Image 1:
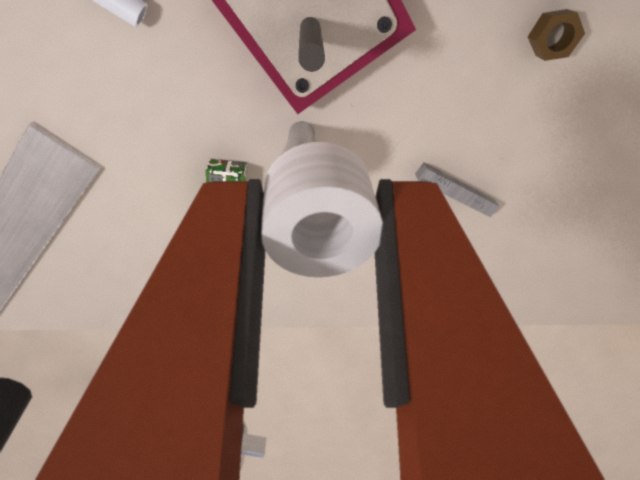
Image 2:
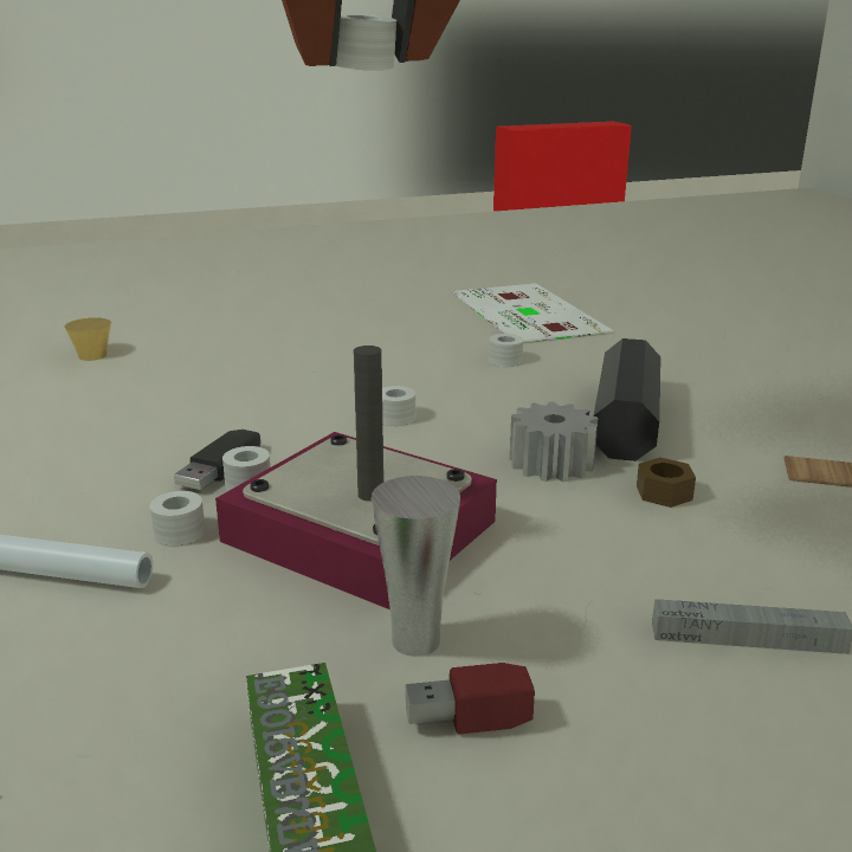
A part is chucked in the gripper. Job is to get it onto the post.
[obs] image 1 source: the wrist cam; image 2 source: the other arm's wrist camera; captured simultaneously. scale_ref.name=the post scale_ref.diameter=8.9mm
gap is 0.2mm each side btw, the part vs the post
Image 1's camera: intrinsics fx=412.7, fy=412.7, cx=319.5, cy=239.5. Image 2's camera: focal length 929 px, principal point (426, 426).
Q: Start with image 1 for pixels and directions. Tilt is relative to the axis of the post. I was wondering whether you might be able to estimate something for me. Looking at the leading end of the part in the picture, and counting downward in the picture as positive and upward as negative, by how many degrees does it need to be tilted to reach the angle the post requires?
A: +6°

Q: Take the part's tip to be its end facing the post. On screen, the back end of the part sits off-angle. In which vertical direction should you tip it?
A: Up

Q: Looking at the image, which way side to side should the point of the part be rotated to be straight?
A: Right

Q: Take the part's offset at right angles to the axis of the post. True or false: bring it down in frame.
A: False
